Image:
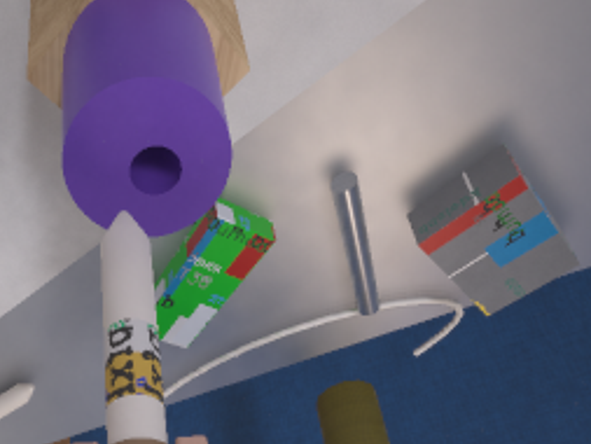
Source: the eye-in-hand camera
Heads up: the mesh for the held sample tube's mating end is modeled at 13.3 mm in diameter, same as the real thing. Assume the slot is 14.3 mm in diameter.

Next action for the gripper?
Move the held sample tube 9.7 mm right and 6.7 mm toward the camera. Then push it straight in.
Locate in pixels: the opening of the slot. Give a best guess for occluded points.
[155, 171]
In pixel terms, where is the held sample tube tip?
[123, 215]
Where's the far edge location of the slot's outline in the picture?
[156, 194]
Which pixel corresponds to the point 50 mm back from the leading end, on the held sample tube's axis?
[132, 359]
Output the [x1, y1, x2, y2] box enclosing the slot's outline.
[129, 146, 181, 194]
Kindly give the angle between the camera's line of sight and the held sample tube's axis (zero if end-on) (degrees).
39°
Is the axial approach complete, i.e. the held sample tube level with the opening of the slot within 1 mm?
No
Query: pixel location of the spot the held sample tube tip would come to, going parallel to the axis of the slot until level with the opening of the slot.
[122, 196]
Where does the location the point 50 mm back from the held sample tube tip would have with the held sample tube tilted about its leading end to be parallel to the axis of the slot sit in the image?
[132, 359]
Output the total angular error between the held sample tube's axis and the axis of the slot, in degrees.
0°
